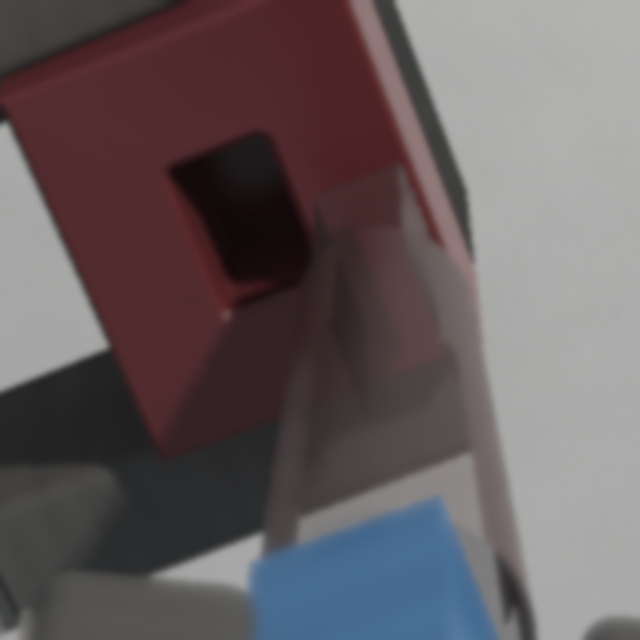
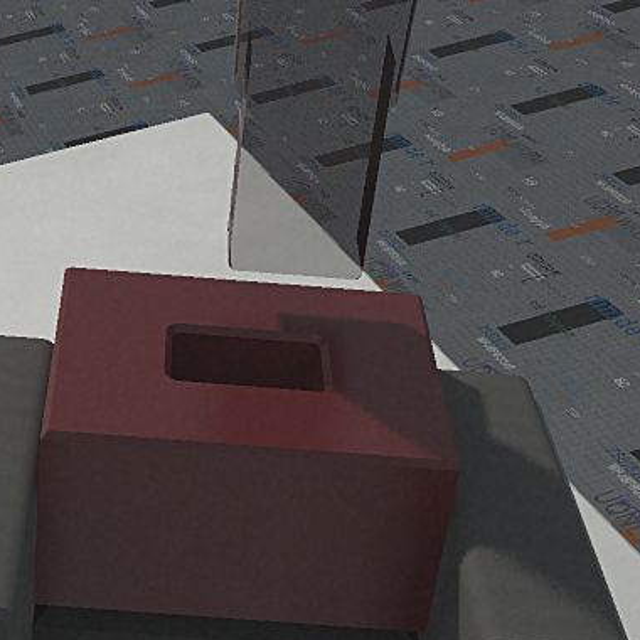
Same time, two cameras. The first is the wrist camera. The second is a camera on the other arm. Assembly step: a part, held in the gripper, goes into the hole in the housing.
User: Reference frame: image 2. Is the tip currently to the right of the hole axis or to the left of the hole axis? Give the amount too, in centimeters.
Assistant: Right, 0.20 cm
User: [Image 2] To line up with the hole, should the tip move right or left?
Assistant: Left
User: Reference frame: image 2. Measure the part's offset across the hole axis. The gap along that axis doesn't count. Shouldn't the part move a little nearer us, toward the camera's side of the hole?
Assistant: Yes
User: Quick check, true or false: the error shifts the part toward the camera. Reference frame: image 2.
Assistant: False
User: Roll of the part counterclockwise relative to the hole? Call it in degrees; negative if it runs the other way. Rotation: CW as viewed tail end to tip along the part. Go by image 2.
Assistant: 0
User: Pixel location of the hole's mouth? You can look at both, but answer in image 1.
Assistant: (244, 227)
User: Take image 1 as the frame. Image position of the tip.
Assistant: (383, 243)
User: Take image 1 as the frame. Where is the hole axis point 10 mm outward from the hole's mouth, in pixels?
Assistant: (240, 288)
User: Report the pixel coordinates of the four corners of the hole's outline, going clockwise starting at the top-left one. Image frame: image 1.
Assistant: (164, 172), (264, 134), (324, 280), (226, 317)
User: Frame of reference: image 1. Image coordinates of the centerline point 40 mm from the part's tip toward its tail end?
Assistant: (391, 541)
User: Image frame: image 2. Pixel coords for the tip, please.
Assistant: (292, 256)
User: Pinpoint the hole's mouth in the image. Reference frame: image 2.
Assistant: (247, 356)
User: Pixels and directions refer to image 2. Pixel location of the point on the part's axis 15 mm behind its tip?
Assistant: (322, 31)
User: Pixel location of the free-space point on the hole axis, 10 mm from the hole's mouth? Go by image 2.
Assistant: (265, 209)
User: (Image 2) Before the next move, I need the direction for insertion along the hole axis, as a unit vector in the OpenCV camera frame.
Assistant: [-0.08, 0.82, 0.57]
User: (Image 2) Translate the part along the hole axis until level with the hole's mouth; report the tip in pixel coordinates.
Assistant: (286, 301)
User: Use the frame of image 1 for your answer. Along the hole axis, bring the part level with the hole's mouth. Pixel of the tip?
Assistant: (382, 223)
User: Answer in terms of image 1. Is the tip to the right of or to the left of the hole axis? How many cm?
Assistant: Right, 0.80 cm
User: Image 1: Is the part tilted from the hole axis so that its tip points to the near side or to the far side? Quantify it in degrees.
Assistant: 0°
